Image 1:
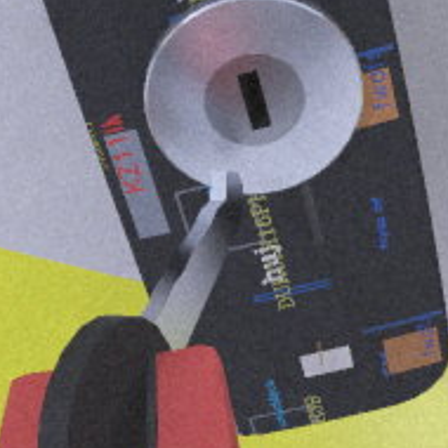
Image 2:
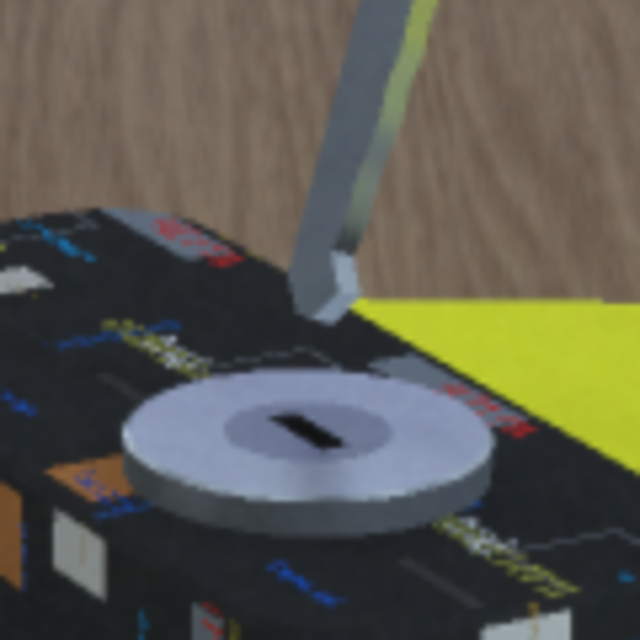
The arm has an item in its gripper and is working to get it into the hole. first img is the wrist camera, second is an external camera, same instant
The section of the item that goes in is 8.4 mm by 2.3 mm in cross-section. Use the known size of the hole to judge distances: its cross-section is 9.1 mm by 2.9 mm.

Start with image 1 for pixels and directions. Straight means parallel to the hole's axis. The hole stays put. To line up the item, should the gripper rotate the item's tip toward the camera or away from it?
Rotate the tip 10.1° away from the camera.
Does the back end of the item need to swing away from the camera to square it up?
No
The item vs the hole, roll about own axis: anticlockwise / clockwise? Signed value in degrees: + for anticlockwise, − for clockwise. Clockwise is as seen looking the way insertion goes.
0.0
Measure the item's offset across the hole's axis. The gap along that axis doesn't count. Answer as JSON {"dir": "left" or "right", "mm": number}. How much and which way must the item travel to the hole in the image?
{"dir": "right", "mm": 4}
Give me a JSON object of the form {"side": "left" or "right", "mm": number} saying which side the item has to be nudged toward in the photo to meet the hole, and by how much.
{"side": "right", "mm": 4}
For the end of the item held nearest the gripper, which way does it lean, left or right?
left
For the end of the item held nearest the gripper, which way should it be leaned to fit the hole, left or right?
right
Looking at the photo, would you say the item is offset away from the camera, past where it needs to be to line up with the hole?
Yes
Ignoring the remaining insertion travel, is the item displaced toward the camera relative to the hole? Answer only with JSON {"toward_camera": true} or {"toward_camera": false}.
{"toward_camera": false}
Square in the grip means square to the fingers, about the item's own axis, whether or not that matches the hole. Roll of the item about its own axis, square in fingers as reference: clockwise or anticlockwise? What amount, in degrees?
1.2° anticlockwise
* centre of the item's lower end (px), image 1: (233, 180)
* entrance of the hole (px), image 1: (254, 100)
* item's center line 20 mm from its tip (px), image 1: (186, 281)
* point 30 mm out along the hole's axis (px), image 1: (266, 212)
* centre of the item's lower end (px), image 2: (315, 318)
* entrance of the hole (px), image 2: (308, 431)
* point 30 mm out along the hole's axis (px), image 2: (315, 93)
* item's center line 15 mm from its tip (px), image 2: (360, 149)
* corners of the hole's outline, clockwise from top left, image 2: (266, 417), (295, 412), (350, 445), (321, 451)
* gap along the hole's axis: 7 mm
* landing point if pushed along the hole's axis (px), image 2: (313, 393)
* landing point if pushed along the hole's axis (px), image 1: (232, 156)
